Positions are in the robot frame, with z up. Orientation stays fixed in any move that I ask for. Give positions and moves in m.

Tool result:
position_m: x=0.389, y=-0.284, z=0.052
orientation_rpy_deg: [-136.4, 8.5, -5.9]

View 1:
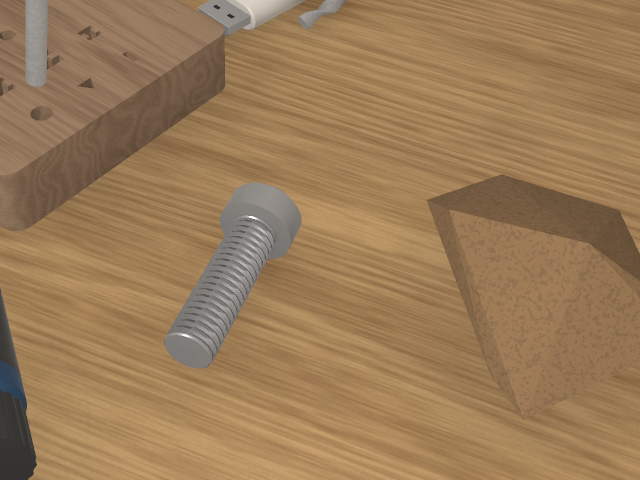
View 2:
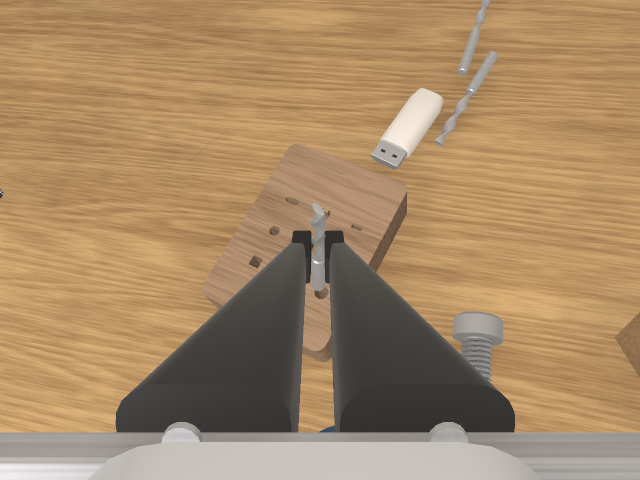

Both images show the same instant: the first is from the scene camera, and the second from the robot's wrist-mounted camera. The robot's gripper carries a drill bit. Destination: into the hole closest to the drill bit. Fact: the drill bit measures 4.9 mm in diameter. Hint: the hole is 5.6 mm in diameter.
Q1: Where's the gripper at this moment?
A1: x=0.389, y=-0.284, z=0.052
